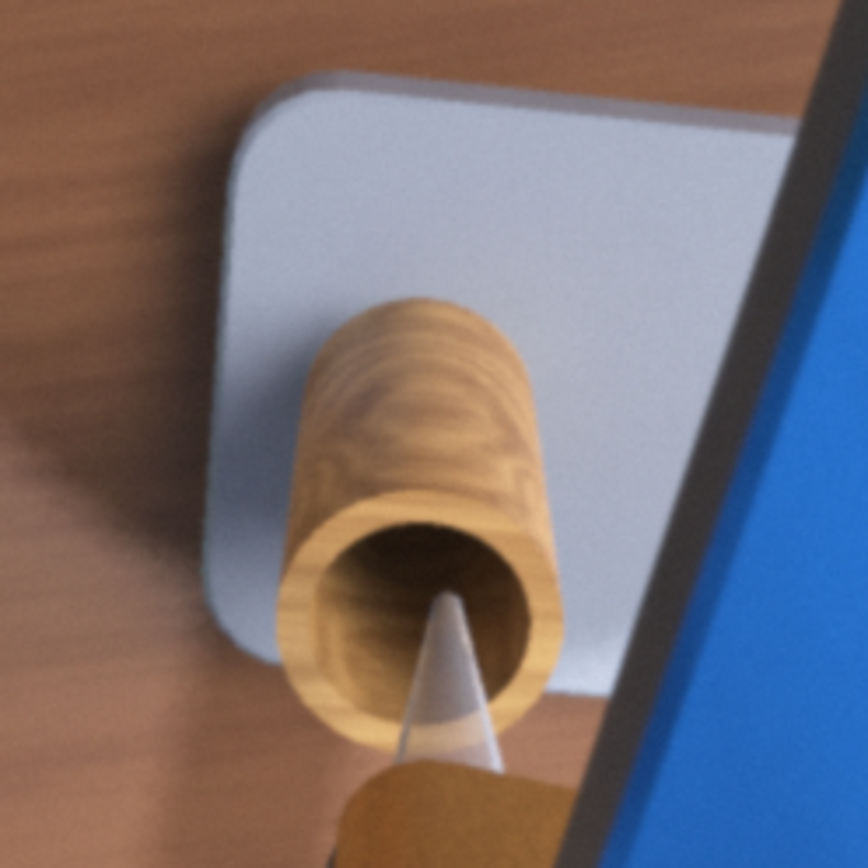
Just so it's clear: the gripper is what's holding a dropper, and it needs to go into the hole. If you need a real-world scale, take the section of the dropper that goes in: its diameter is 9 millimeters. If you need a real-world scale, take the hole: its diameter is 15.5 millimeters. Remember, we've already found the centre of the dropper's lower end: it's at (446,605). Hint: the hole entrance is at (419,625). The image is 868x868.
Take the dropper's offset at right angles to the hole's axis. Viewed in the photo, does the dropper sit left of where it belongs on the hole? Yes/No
No

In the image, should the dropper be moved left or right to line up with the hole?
Left

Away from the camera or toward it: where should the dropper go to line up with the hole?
Away from it

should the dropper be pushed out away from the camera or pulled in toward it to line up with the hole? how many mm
pushed out away from the camera, 4 mm

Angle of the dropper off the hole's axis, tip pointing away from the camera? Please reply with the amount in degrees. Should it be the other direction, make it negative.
-4

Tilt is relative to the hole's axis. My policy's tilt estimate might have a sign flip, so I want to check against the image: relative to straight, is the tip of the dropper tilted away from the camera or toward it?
The tip is tilted toward the camera.

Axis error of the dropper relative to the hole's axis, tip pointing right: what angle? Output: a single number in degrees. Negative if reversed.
1
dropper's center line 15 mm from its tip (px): (446,717)
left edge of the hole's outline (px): (308,628)

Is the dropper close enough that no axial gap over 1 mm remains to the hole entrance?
no
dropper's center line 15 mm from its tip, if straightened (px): (450,703)
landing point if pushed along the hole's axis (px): (445,565)
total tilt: 4°
